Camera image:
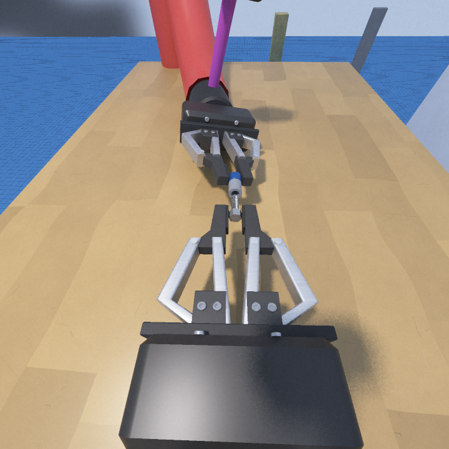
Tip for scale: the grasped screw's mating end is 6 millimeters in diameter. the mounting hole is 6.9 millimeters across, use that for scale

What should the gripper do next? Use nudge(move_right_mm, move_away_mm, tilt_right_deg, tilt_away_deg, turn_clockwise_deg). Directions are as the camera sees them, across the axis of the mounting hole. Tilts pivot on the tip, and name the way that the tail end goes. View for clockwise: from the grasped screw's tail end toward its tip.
nudge(0.2, 0.2, 0, 0, 0)
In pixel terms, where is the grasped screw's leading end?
(234, 197)
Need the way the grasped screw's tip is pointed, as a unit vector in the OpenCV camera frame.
[0.03, -0.74, 0.68]
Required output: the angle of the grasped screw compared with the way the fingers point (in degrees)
5°
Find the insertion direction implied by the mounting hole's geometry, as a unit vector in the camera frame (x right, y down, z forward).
[0.03, -0.74, 0.68]
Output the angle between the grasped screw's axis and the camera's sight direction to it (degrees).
40°
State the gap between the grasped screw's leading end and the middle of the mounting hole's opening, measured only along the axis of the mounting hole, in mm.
5 mm
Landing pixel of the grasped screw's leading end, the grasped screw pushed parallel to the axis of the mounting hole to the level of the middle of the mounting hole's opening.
(234, 193)
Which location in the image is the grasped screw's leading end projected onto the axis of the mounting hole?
(235, 197)
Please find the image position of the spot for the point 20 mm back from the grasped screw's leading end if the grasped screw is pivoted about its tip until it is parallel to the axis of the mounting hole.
(235, 214)
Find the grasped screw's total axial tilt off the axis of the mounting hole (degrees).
0°
